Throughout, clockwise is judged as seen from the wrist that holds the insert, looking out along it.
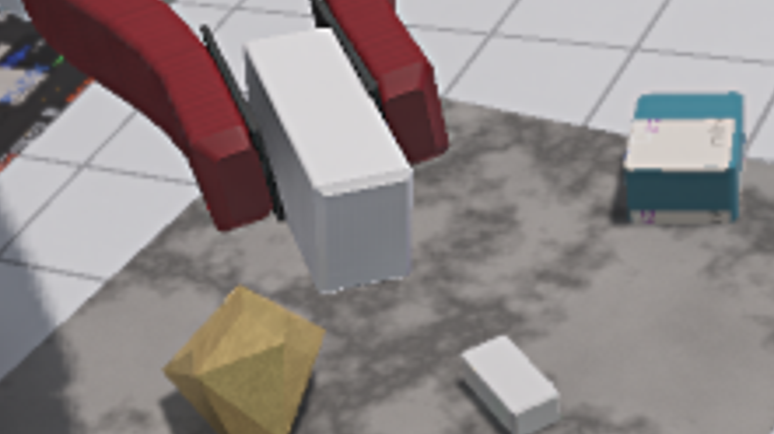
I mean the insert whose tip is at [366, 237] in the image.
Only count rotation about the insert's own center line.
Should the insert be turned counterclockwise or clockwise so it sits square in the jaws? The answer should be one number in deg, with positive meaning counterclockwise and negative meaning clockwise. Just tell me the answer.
-10
